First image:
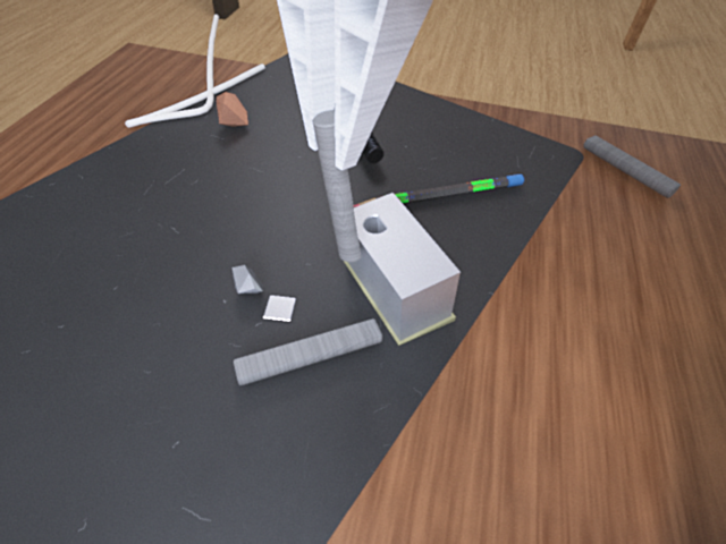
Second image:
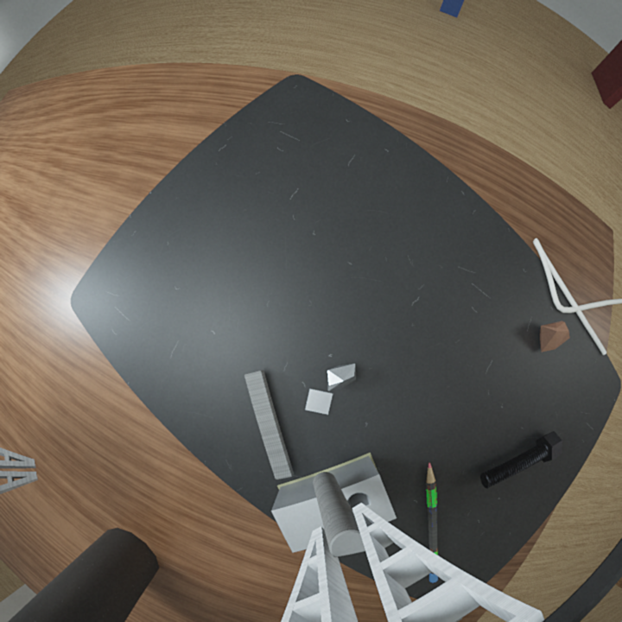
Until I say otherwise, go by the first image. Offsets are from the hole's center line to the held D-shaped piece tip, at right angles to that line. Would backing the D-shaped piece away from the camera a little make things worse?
No
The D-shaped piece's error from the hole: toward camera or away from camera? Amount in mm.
Toward camera, 23.4 mm.
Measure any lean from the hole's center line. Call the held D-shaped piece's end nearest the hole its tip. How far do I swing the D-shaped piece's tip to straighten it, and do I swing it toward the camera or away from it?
6°, away from the camera
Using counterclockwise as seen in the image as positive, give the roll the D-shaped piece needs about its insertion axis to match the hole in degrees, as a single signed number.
13
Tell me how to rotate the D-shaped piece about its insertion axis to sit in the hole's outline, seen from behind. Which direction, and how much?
Counterclockwise, 13 degrees
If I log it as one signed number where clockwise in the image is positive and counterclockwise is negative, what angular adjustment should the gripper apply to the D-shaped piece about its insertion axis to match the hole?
-13°
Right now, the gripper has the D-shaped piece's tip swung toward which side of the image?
Right
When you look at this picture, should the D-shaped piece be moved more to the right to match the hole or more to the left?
right
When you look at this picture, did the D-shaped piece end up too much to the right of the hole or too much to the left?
left
